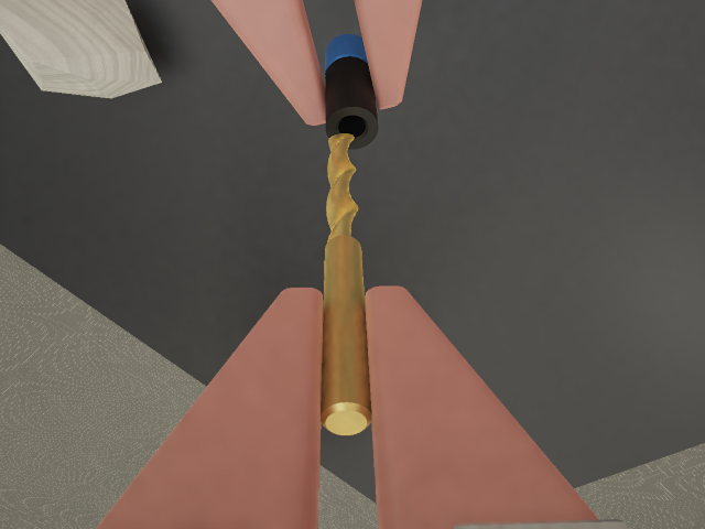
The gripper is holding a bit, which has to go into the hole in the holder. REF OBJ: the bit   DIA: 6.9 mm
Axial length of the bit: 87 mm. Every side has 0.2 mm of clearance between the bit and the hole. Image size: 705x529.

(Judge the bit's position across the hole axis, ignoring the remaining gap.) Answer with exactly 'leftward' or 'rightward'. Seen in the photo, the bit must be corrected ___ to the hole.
rightward

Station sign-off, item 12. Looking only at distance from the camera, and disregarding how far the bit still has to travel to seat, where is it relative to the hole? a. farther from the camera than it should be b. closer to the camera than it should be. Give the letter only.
a

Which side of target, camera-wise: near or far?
Far.

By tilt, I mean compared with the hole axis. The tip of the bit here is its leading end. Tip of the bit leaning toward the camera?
No
